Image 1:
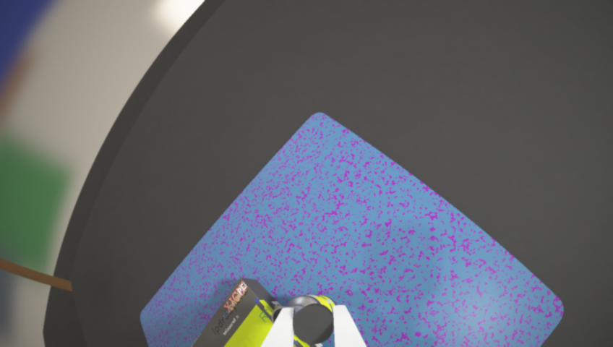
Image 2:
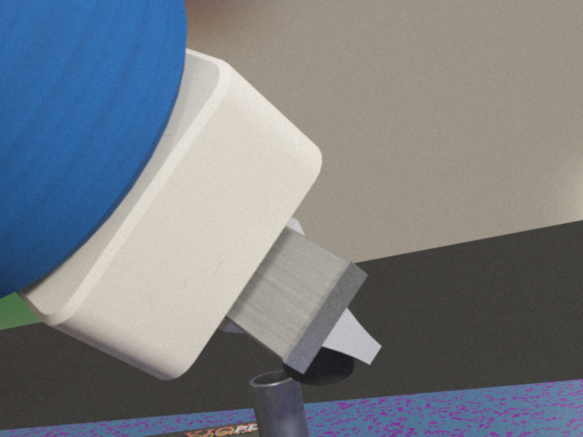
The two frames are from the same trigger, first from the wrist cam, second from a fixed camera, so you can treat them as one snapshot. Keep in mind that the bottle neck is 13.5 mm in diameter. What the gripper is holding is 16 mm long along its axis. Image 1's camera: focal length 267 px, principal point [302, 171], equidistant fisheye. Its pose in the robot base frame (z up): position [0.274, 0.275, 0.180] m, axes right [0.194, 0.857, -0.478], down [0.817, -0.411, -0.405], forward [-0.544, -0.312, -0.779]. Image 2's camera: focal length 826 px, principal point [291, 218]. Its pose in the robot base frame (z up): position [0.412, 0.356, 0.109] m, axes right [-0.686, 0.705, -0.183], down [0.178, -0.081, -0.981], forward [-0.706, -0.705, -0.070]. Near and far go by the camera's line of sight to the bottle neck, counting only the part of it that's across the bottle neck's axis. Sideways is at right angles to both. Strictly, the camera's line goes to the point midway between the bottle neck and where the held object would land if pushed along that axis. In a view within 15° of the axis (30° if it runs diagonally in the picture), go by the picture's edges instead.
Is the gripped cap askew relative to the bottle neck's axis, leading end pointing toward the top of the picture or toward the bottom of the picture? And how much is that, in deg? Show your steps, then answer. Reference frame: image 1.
Leading end at [315, 320]
10 mm back along its center line: [314, 323]
If it were straight, that would be at [306, 322]
The difference has a component of 2.1 px toward the bottom of the picture
At about 2.11 px/mm, that's 2.1 / 2.11 = 1.0 mm
Its tail end leans asin(1.0 / 10) = 6° that way, so its leading end points toward the top of the picture
So: 6° up
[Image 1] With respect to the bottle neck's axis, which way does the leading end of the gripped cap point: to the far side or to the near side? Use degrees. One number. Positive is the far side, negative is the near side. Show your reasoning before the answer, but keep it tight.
Leading end at [315, 320]
10 mm back along its center line: [314, 323]
If it were straight, that would be at [306, 322]
The difference has a component of 7.2 px to the near side
At about 1.98 px/mm, that's 7.2 / 1.98 = 3.6 mm
Its tail end leans asin(3.6 / 10) = 21° that way, so its leading end points to the far side
So: 21
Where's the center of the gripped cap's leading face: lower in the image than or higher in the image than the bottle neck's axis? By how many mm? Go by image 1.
3.6 mm lower
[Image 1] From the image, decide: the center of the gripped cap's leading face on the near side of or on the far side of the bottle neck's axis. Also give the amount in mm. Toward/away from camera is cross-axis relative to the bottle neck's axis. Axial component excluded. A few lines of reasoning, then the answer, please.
Image 1: leading end at [315, 320], bottle neck at [281, 318]
Image 2: leading end at [318, 365], bottle neck at [273, 377]
Let g be the gap along the axis, d the offset away from image 1's camera, and s the offset downward in image 1
s ≈ 3.6 mm
In image 1 it looks -16.4 mm out along the axis: 0.55 g + 0.84 d - 0.02 s = -16.4
In image 2 it looks 0.8 mm out along the axis: 0.97 g + 0.2 d - 0.15 s = 0.8
Solving: g = 6.2 mm, d = -23.5 mm
So: 23.5 mm to the near side
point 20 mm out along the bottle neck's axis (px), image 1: [258, 319]
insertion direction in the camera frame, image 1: [0.48, 0.41, 0.78]
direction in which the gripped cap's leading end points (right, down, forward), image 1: [0.12, 0.42, 0.90]
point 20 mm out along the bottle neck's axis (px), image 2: [259, 305]
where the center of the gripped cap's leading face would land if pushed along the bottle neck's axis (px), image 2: [322, 389]
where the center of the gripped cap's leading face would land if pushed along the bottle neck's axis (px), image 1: [321, 319]
